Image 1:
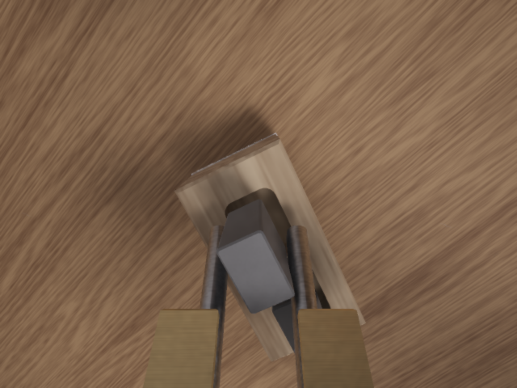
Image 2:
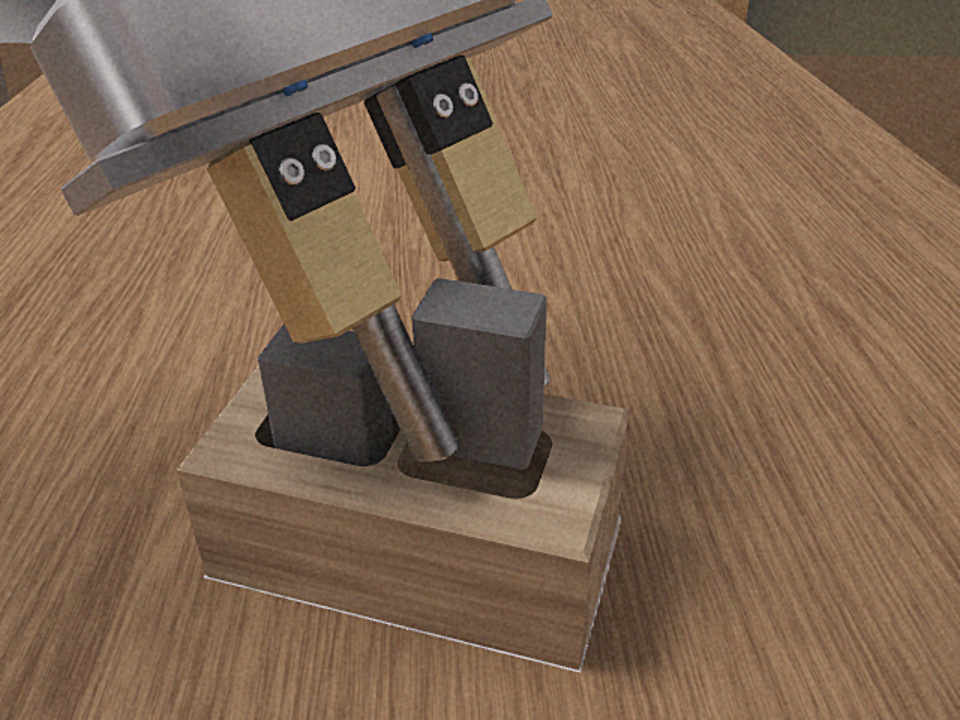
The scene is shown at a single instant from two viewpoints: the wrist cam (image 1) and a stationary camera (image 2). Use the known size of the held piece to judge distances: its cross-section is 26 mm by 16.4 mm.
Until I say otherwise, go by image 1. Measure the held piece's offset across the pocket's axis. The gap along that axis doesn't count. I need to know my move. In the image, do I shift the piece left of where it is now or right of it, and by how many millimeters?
Right of it, 2.4 mm
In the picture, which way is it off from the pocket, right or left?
left
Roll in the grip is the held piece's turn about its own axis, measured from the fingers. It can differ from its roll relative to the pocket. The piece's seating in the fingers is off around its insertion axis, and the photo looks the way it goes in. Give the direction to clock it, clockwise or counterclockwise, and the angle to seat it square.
clockwise, 26°
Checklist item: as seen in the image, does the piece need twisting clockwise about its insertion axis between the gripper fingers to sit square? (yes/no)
Yes
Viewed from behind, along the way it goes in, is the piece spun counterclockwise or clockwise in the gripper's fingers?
counterclockwise
